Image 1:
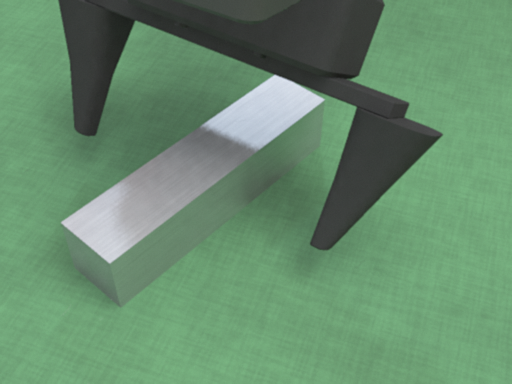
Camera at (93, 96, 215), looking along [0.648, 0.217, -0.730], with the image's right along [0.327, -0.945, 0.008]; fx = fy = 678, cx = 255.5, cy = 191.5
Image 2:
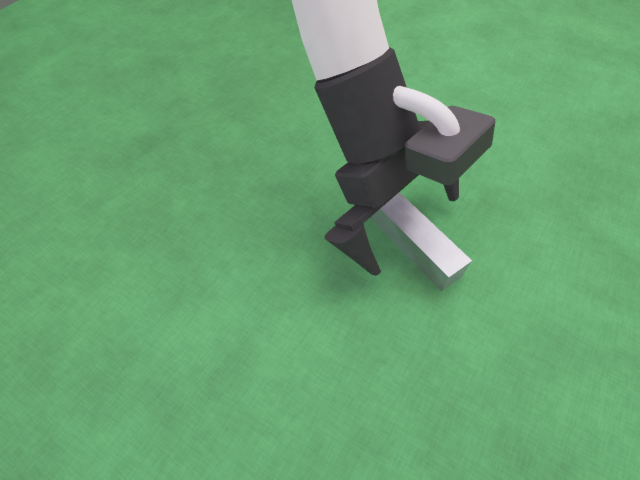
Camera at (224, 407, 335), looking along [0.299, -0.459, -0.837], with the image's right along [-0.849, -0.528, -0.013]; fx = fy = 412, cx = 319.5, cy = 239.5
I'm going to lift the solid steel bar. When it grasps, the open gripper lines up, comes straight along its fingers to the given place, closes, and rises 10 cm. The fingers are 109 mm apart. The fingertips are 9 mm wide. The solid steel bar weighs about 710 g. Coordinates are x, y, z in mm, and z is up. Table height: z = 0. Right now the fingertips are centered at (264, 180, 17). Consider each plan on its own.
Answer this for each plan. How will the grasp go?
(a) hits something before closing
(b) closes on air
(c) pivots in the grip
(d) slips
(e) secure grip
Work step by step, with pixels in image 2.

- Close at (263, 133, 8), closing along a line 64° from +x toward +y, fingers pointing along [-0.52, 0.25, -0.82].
Open fingertips: (392, 230) and (476, 183)
Their height above the table: 8 mm
Way in: a finger hits the solid steel bar at (380, 207).
Answer: a

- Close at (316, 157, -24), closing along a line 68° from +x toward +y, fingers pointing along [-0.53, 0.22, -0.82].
Open fingertips: (334, 244) and (412, 195)
Their height above the table: -24 mm
Way in: a finger hits the table at (405, 168).
Answer: a
